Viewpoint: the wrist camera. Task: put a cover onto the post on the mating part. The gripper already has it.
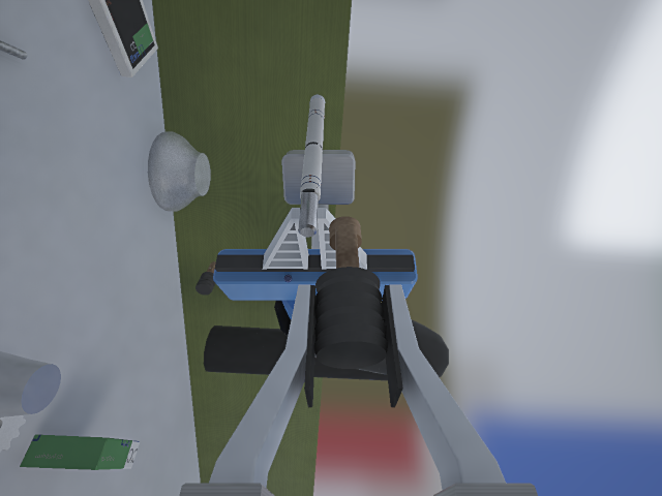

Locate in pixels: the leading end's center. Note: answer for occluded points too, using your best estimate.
(344, 227)
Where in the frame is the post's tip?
(307, 232)
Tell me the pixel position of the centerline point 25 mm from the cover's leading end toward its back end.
(347, 274)
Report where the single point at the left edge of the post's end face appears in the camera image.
(300, 232)
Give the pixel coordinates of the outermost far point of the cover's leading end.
(343, 237)
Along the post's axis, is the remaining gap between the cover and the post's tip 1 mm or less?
no
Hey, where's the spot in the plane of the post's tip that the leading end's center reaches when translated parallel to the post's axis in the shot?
(344, 218)
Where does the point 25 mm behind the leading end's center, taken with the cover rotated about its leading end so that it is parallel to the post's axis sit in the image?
(345, 275)
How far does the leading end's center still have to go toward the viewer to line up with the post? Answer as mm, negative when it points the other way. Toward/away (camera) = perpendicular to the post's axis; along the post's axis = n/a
-10
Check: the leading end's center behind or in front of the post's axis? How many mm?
10 mm in front
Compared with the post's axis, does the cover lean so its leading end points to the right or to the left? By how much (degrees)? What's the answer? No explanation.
1° left
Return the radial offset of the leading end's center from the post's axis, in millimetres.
19
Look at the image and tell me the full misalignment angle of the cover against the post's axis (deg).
1
